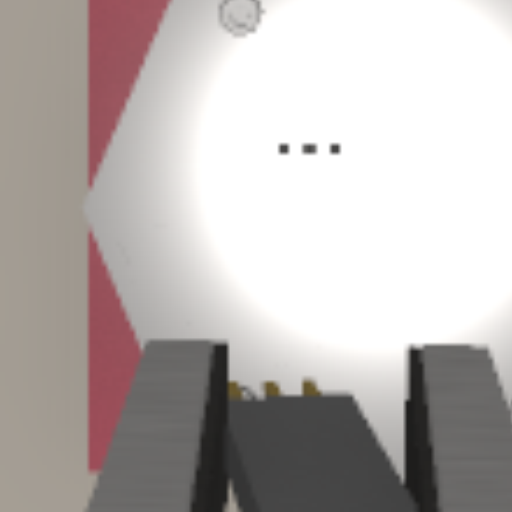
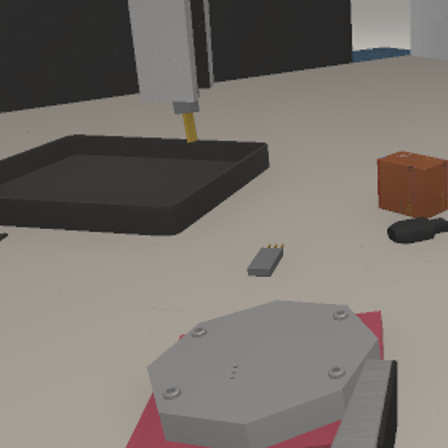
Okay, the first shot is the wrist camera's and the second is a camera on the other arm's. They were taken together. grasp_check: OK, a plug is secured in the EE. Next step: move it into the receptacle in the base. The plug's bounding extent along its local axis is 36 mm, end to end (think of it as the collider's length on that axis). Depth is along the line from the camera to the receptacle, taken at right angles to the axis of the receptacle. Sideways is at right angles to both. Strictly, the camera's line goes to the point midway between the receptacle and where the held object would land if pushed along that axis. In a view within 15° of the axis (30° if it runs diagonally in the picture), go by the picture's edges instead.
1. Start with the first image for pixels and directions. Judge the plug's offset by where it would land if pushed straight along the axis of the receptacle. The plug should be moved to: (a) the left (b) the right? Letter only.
b
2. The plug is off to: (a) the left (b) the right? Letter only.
a
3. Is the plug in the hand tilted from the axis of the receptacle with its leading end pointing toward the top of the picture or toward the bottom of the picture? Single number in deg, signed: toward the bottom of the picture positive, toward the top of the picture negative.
+1
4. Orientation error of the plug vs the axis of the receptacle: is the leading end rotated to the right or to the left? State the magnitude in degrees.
Left, 10°
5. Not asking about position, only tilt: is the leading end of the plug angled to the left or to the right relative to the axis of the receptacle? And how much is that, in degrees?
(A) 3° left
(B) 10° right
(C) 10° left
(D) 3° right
C
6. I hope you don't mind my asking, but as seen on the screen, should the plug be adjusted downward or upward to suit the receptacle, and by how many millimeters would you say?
Upward, 3.4 mm
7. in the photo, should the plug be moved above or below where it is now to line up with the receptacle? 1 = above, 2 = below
1
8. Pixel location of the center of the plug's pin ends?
(269, 386)
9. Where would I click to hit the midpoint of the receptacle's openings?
(309, 149)
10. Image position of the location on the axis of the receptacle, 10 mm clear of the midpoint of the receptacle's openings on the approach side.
(308, 165)
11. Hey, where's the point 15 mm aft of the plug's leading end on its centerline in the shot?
(296, 446)
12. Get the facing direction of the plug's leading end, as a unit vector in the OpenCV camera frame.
[-0.15, -0.09, 0.98]
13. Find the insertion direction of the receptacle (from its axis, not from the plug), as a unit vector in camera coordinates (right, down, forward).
[0.03, -0.11, 0.99]
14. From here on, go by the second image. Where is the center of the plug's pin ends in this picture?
(192, 141)
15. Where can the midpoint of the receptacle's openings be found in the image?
(233, 372)
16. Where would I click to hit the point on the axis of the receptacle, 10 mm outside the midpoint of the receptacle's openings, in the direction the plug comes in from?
(228, 347)
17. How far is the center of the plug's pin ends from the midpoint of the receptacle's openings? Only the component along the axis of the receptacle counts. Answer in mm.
83.7 mm
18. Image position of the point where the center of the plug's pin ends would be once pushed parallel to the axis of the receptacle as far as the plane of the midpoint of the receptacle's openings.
(242, 375)
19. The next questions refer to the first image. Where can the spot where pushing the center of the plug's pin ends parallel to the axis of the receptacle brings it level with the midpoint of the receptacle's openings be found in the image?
(288, 173)
